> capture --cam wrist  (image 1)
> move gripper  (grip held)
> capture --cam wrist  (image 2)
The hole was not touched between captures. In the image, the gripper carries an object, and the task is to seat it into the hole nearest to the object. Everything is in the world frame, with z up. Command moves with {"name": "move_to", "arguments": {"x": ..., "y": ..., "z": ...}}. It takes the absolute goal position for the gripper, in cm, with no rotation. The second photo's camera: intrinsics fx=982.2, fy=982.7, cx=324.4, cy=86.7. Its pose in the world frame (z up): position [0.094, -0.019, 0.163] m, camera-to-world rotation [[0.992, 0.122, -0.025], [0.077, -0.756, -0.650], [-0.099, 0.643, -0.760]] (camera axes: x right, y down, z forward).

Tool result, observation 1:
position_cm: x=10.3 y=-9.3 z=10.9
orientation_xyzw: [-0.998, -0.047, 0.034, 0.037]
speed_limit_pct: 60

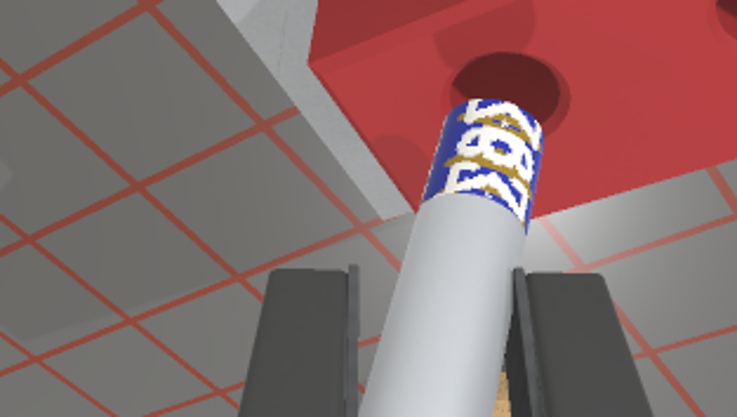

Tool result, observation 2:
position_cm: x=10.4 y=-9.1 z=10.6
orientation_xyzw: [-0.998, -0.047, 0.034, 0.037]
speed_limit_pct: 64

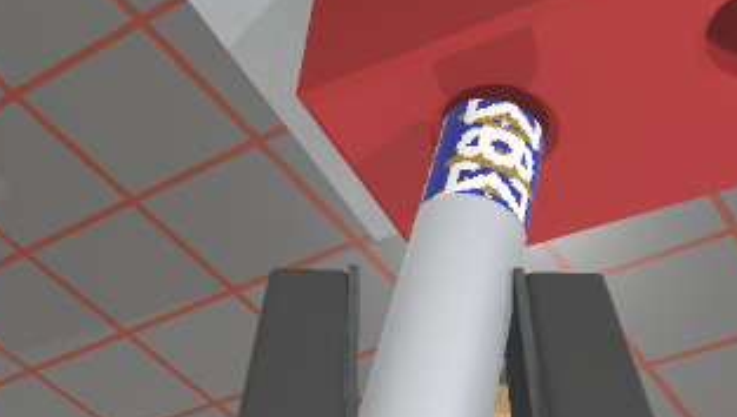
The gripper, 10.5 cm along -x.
{"name": "move_to", "arguments": {"x": -0.1, "y": -9.1, "z": 10.6}}
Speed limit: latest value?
64%
